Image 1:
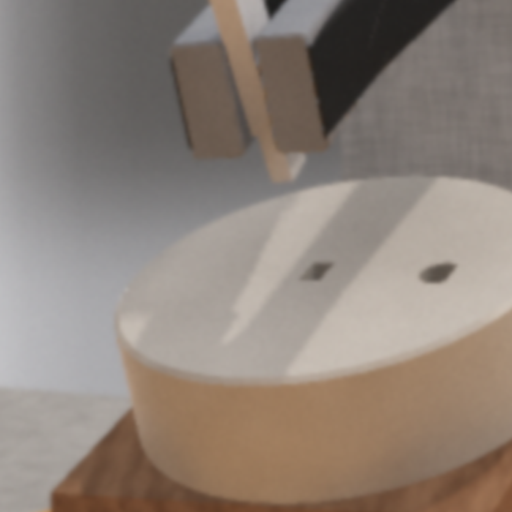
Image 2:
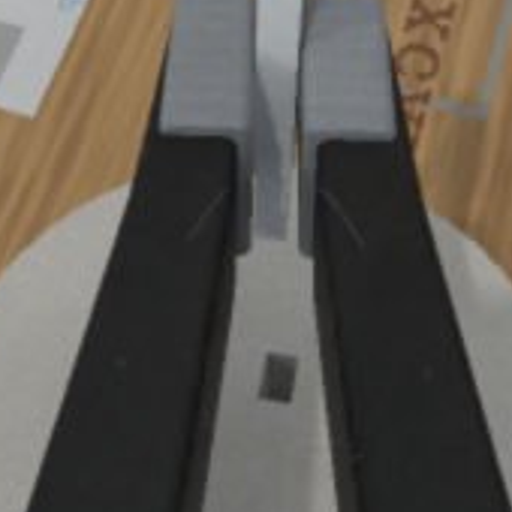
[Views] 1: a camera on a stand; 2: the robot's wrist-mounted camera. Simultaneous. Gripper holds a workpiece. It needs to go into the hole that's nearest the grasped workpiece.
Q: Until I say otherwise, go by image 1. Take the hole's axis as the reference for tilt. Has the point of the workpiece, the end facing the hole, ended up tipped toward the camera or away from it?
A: Away from it
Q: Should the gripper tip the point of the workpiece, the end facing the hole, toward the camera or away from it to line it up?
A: Toward the camera
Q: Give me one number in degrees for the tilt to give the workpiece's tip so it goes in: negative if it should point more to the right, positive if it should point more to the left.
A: +5°
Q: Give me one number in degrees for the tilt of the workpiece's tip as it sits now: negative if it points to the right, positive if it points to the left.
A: -5°
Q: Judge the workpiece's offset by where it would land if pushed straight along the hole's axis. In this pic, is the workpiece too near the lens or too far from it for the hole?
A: Too near
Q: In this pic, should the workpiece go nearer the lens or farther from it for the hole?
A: Farther
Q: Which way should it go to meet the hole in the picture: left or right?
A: Right
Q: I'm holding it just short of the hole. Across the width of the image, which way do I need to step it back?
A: To the right.
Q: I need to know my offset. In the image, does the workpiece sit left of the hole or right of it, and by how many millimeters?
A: Left of it, 1 mm
